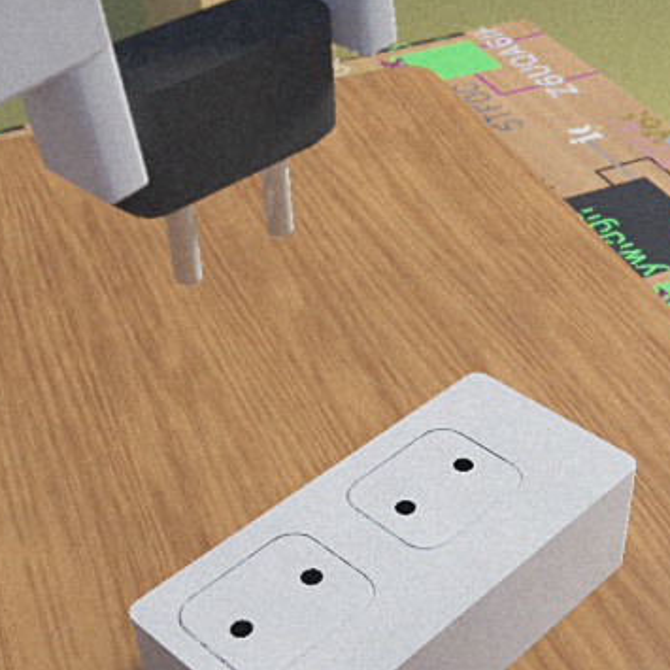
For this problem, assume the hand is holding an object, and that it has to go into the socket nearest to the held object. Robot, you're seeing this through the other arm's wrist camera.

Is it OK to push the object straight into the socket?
Yes. It's lined up and straight, so push it straight in.
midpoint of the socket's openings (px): (277, 602)
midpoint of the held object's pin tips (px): (235, 254)
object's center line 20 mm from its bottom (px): (221, 141)
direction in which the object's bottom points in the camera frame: [-0.01, 0.75, 0.66]
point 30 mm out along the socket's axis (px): (264, 495)
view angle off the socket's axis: 42°
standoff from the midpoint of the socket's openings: 83.1 mm
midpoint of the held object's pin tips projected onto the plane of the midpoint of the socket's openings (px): (276, 602)
